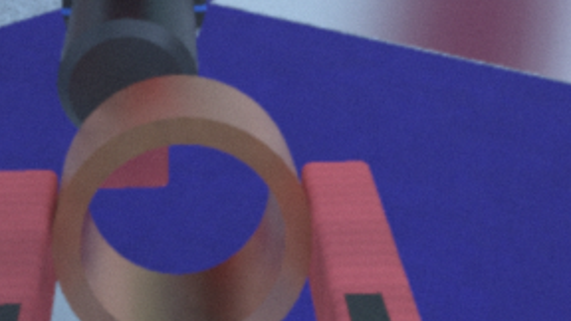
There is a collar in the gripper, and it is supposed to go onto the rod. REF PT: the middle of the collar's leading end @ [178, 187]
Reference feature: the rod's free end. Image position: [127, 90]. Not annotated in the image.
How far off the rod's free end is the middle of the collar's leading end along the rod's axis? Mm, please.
16 mm
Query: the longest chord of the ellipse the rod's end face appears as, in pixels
118 px
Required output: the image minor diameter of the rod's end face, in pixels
105 px
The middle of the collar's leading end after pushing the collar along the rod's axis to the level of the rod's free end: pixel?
[176, 125]
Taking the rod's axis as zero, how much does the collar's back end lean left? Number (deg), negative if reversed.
-1
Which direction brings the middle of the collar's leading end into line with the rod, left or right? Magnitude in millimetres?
left, 7 mm
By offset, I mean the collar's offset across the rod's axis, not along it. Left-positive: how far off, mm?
-7 mm
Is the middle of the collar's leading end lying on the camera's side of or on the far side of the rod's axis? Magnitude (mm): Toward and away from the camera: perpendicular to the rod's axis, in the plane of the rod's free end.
far side, 6 mm
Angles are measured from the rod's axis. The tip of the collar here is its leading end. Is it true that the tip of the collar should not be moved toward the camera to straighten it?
No
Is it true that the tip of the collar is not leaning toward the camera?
Yes
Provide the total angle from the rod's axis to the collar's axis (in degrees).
10°
